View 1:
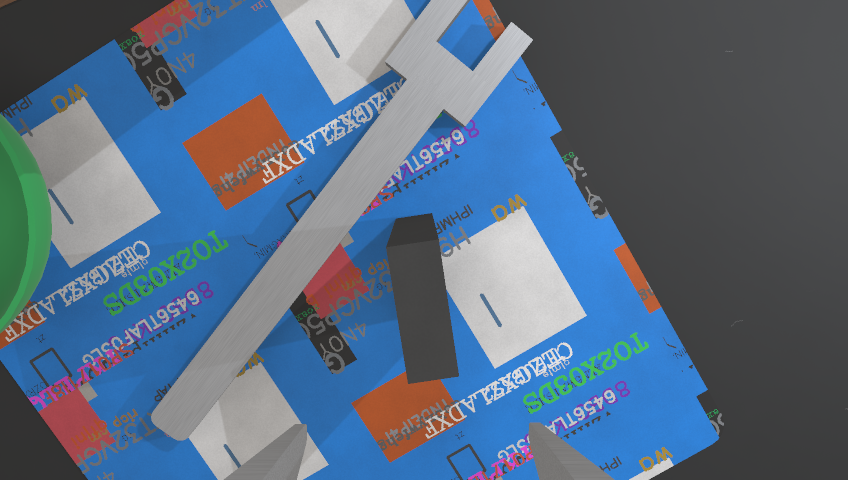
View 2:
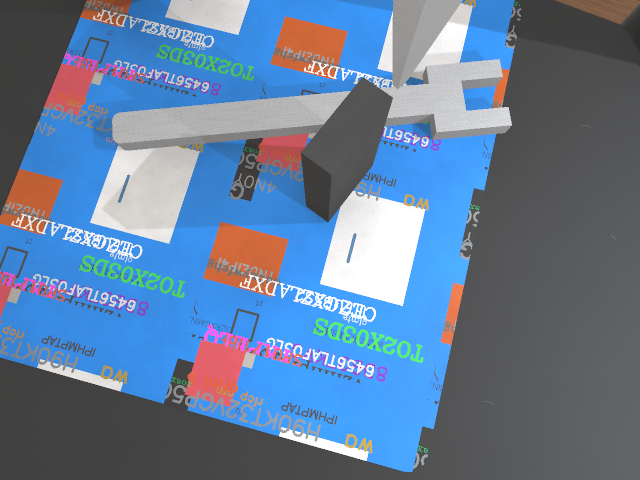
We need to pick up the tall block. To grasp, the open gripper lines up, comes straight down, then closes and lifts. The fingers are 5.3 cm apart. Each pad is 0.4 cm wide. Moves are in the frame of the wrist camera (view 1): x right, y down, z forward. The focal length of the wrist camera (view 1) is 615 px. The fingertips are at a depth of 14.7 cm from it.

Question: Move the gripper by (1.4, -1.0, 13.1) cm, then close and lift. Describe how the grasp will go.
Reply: It's held firmly, and lifts cleanly.
